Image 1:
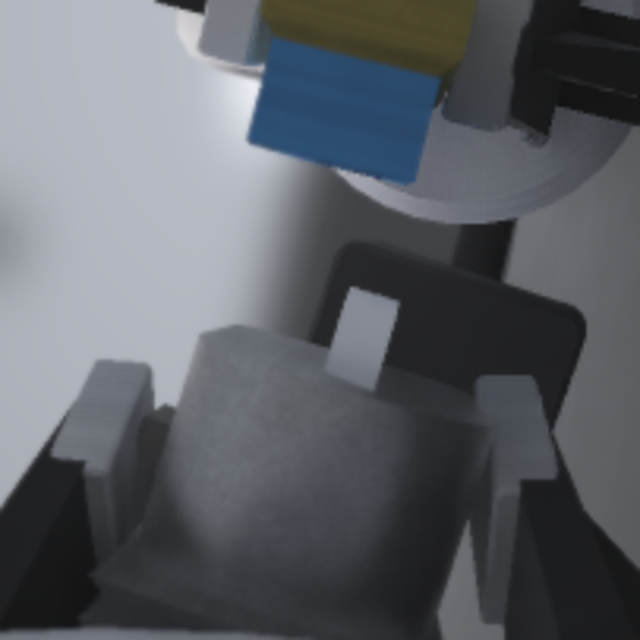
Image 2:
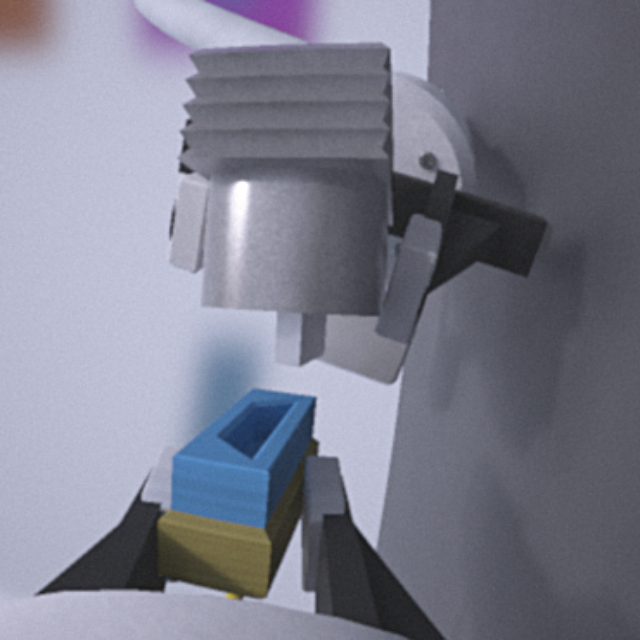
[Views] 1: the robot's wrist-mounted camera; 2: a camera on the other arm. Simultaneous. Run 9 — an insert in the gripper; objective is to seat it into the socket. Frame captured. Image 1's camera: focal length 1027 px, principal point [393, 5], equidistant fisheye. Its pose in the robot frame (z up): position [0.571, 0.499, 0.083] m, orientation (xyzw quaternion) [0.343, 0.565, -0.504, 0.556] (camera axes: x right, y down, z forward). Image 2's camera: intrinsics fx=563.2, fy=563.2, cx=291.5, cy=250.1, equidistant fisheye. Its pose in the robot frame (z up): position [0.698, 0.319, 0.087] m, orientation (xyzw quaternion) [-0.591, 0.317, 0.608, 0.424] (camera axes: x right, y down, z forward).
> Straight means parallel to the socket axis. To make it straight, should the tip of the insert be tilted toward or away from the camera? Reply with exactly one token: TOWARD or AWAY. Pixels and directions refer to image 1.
TOWARD
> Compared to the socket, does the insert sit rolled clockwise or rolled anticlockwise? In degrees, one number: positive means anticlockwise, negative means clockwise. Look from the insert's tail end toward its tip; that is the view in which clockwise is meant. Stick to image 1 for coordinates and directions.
0
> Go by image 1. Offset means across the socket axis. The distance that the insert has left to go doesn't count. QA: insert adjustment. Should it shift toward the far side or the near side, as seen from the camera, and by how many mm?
Far side, 2.1 mm
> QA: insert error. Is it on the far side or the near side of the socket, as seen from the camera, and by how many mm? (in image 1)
Near side, 2.1 mm
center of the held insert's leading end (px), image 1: [373, 293]
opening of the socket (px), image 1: [342, 169]
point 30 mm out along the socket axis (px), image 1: [279, 423]
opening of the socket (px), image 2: [258, 420]
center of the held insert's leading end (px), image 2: [300, 359]
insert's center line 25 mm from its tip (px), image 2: [307, 228]
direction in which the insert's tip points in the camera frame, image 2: [-0.06, 0.99, -0.11]
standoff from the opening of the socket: 12.5 mm
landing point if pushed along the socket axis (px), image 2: [294, 422]
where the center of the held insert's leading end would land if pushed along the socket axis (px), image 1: [400, 183]
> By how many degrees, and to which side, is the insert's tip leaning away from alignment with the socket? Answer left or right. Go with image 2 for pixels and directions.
2 degrees, right
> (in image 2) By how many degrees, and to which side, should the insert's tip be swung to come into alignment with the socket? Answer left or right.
2 degrees, left
